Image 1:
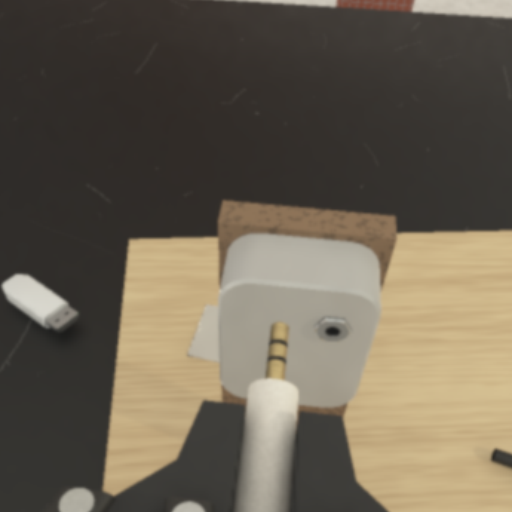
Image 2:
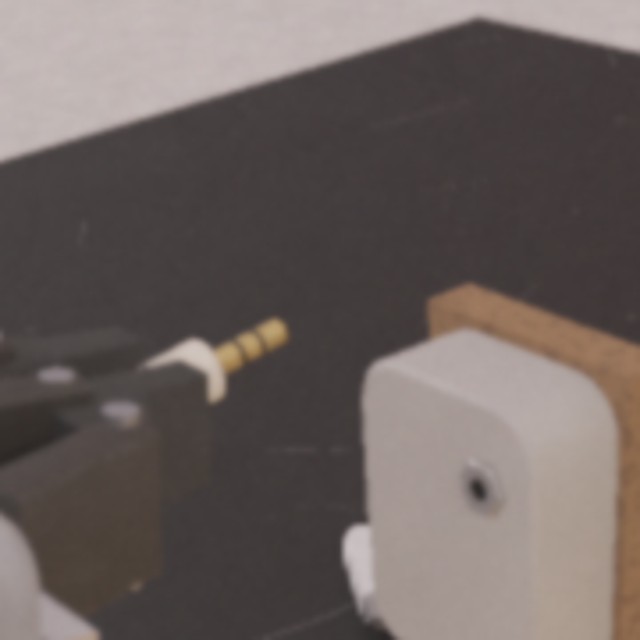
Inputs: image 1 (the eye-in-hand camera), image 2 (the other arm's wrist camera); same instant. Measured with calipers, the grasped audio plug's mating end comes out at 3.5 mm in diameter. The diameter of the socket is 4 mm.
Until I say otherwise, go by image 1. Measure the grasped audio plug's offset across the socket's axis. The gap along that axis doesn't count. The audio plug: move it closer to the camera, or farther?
Farther
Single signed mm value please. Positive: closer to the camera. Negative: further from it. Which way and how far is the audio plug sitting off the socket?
31.6
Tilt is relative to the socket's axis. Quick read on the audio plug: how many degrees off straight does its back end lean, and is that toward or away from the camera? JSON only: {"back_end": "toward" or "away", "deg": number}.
{"back_end": "away", "deg": 7}
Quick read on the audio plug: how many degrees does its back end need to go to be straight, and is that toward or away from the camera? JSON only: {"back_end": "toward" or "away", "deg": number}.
{"back_end": "toward", "deg": 7}
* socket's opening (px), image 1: (332, 331)
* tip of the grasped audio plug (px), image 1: (280, 325)
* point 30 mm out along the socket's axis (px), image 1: (329, 432)
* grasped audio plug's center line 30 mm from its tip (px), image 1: (264, 478)
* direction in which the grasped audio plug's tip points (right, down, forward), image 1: [0.12, -0.84, 0.53]
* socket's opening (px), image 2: (478, 490)
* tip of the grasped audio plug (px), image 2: (281, 329)
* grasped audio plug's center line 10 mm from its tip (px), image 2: (227, 357)
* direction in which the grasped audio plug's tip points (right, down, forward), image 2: [0.77, -0.50, 0.39]
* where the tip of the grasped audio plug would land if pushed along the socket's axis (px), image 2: (414, 279)
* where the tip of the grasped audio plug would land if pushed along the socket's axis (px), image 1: (289, 236)
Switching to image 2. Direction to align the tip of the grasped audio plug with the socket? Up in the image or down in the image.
down
